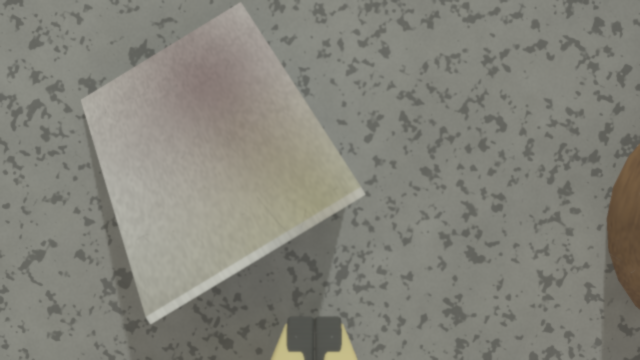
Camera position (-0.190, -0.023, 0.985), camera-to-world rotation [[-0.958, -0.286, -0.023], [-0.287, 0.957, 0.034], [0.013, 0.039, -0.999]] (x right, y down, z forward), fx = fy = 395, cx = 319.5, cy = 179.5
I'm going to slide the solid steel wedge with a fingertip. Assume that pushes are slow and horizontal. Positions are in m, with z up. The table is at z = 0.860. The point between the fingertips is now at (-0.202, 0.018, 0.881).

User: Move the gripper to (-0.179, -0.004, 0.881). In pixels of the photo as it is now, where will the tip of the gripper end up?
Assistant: (250, 220)

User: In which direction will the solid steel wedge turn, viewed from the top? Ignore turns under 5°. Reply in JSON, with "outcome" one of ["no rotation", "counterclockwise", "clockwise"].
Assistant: {"outcome": "no rotation"}

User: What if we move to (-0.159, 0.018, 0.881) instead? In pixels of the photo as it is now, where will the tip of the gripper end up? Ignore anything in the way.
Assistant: (155, 278)

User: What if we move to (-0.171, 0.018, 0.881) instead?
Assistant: (198, 290)

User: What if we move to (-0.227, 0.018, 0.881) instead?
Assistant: (403, 350)
